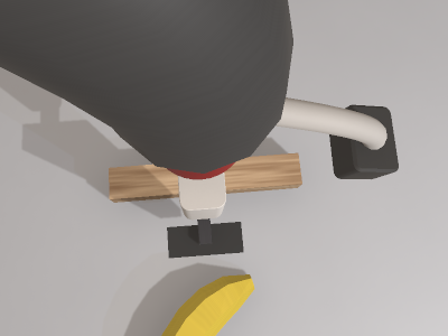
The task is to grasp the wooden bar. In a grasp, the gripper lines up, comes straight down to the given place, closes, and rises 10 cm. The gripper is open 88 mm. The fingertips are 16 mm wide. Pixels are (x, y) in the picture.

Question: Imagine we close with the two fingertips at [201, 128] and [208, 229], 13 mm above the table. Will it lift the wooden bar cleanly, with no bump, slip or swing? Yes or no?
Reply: Yes
